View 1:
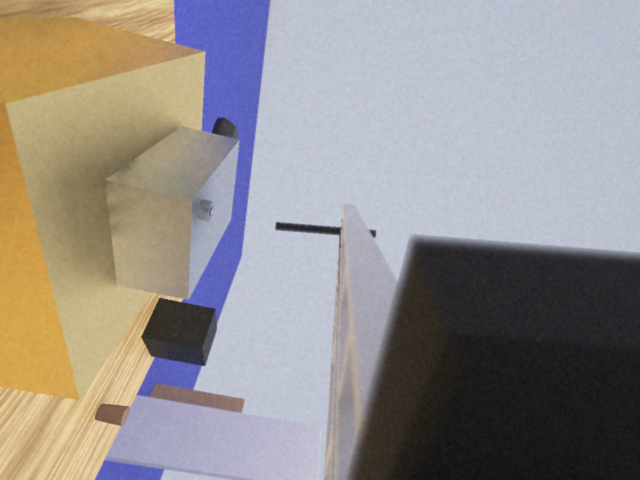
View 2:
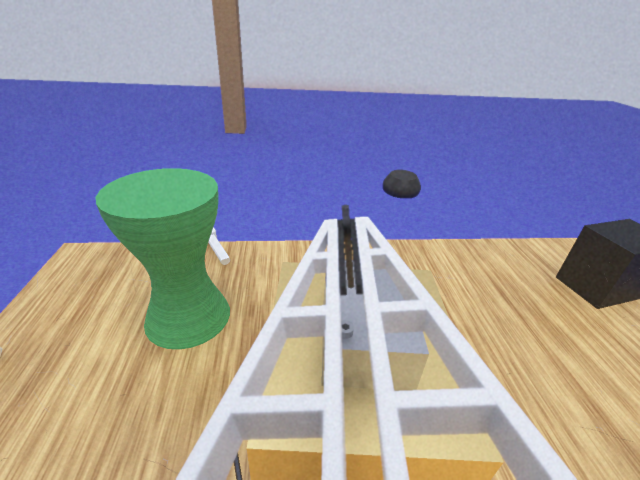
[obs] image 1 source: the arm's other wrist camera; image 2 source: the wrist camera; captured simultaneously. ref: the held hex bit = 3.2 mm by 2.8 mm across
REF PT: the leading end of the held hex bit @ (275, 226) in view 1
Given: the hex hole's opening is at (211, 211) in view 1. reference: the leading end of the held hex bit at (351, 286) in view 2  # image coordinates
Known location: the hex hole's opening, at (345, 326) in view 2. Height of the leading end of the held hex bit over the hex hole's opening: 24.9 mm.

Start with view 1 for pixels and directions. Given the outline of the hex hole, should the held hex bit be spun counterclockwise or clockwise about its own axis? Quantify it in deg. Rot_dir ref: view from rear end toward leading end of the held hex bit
Can't tell exactly from this view: somewhere between 16° clockwise and 27° counterclockwise. I'd look again from closer, or from another side.

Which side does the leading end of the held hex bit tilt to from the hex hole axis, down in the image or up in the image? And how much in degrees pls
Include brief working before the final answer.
Leading end at (275, 226)
30 mm back along its center line: (353, 232)
If it were straight, that would be at (350, 242)
The difference has a component of 10.7 px up in the image
At about 2.57 px/mm, that's 10.7 / 2.57 = 4.2 mm
Its rear end leans asin(4.2 / 30) = 8° that way, so its leading end points down in the image
So: Down, 8°
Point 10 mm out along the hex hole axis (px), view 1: (237, 217)
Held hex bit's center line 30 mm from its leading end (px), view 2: (346, 226)
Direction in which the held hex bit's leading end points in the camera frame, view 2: [0.10, 0.84, 0.54]
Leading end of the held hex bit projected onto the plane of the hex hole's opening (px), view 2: (345, 326)
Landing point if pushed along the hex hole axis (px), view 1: (211, 211)
